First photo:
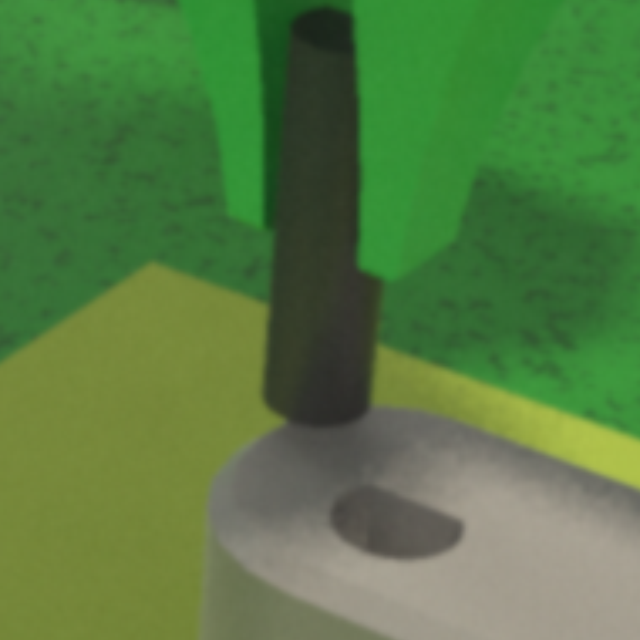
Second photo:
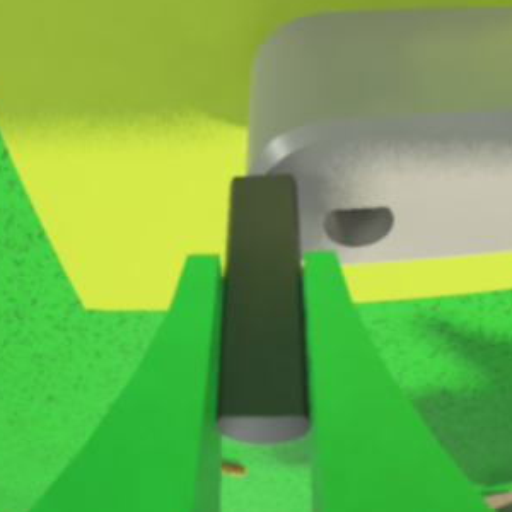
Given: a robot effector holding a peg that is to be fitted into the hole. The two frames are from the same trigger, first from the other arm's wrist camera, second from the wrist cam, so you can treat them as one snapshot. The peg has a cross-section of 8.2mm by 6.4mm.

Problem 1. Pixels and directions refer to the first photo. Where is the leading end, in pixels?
(316, 396)
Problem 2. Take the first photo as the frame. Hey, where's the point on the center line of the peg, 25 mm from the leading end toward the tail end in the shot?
(344, 92)
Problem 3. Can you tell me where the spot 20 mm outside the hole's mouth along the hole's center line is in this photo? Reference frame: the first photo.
(422, 268)
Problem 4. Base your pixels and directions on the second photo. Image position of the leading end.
(263, 189)
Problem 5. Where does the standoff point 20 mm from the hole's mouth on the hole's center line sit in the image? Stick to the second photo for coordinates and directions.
(376, 357)
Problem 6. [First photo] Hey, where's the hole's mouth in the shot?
(396, 521)
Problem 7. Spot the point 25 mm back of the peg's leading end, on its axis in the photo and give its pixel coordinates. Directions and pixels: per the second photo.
(263, 380)
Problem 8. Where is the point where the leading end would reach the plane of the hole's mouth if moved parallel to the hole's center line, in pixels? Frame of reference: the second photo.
(263, 181)
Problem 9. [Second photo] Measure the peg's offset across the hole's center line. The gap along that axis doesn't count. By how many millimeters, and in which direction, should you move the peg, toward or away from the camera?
8.6 mm away from the camera
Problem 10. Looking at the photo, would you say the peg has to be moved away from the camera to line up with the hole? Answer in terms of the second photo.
Yes
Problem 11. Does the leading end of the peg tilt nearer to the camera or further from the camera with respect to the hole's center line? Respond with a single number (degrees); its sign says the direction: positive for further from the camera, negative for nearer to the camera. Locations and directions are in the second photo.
-1
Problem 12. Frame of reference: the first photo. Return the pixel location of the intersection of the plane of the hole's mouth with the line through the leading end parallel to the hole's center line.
(315, 413)
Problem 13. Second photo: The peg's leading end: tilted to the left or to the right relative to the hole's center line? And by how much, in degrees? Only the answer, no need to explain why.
left, 1°
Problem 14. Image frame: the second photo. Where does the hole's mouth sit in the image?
(359, 223)
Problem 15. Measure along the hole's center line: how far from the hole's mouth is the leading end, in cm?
0.15 cm
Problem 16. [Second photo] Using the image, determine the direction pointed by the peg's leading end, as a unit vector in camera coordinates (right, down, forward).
[0.00, -0.64, 0.77]
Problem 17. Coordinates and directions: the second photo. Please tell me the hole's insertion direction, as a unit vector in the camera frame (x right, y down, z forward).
[0.02, -0.63, 0.77]
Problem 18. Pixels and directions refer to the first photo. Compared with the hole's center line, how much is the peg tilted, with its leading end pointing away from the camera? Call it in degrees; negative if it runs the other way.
1
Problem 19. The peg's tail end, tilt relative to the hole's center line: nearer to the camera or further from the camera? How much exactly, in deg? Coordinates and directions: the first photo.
nearer, 1°
